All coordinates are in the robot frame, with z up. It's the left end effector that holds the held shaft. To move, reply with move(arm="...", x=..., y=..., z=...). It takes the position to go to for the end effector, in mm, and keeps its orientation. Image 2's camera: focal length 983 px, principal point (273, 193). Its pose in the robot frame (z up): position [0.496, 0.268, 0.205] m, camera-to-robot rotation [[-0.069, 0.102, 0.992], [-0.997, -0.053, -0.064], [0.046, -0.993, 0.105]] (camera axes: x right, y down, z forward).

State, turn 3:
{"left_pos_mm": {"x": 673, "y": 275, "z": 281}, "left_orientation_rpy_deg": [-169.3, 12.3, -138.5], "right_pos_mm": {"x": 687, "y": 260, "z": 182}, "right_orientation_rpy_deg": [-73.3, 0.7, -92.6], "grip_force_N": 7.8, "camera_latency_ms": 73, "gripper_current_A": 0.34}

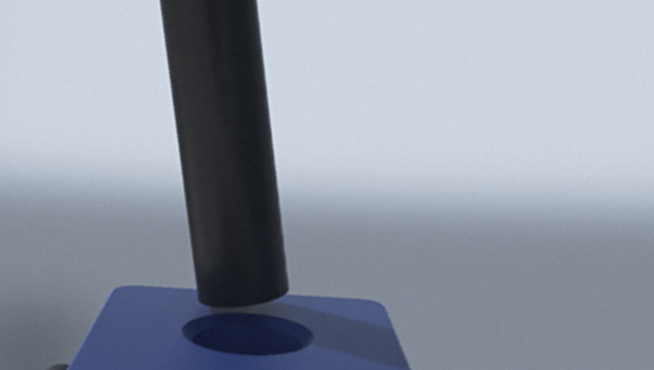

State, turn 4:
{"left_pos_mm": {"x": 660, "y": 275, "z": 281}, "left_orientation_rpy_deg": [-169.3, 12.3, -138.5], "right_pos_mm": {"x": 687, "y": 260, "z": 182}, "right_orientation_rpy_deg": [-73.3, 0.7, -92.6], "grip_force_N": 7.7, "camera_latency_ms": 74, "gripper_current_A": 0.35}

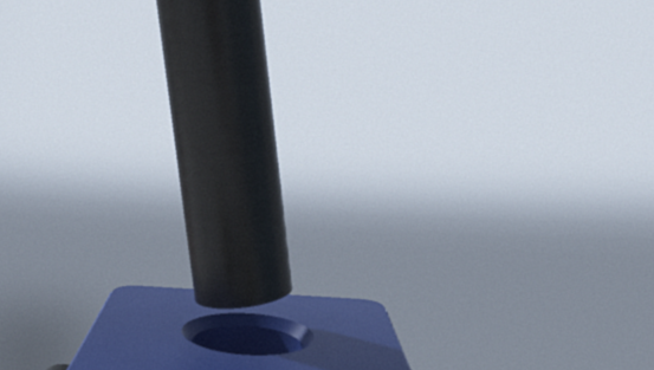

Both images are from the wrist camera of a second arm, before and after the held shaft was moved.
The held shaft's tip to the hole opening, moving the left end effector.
move(arm="left", x=659, y=274, z=274)
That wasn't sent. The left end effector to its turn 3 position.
move(arm="left", x=673, y=275, z=281)
